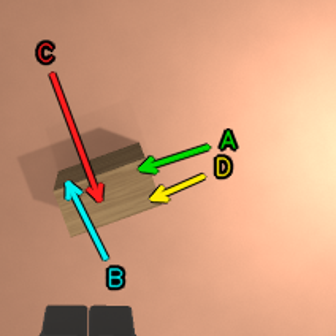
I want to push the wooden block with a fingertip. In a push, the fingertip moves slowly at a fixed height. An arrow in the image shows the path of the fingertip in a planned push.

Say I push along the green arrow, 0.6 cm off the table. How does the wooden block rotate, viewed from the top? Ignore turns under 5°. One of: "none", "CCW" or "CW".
none
